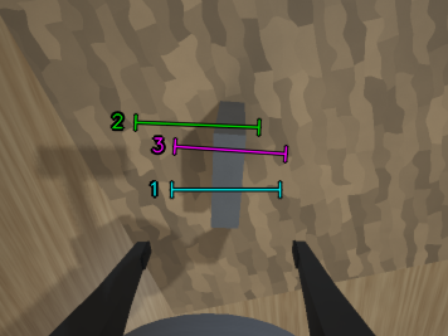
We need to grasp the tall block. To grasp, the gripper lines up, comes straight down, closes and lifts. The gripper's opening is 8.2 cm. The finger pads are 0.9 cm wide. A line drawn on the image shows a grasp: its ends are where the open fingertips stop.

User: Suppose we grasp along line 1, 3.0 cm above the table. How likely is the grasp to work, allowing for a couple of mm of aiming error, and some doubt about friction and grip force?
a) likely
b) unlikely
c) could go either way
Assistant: a
